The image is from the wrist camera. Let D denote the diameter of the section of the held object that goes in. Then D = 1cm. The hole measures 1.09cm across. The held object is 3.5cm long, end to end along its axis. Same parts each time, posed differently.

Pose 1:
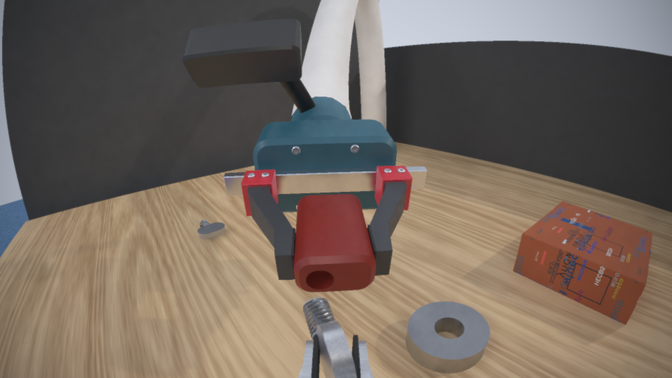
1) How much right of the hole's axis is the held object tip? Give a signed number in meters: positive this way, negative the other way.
-0.0020
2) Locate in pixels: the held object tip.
(315, 304)
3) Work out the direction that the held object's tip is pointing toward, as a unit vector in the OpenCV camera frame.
[-0.30, -0.54, 0.79]

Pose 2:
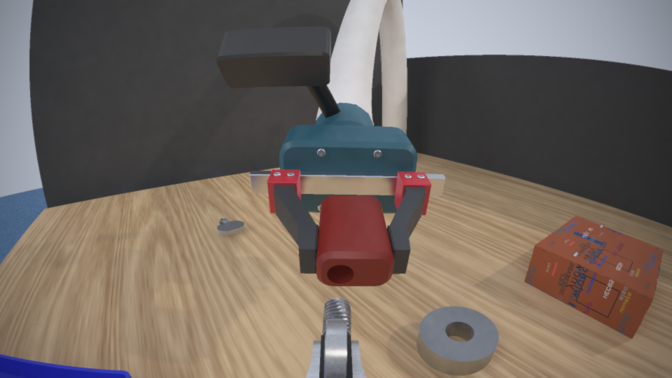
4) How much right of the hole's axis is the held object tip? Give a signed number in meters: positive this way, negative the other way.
-0.0013
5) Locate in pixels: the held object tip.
(337, 306)
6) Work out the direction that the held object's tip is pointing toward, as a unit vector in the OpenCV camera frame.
[0.02, -0.47, 0.88]

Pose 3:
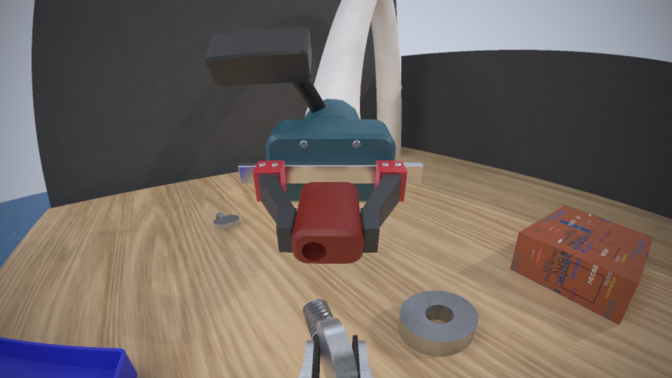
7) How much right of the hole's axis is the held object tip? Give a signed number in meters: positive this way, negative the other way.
0.0022
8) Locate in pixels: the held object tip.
(315, 307)
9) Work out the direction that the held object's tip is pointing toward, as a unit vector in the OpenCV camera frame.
[-0.31, -0.45, 0.84]

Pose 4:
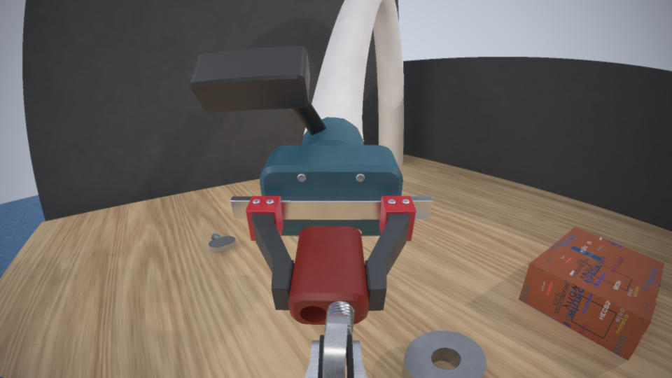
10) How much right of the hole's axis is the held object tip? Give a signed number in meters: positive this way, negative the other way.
0.0104
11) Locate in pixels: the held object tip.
(340, 310)
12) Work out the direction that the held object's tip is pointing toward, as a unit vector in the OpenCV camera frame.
[0.07, -0.31, 0.95]
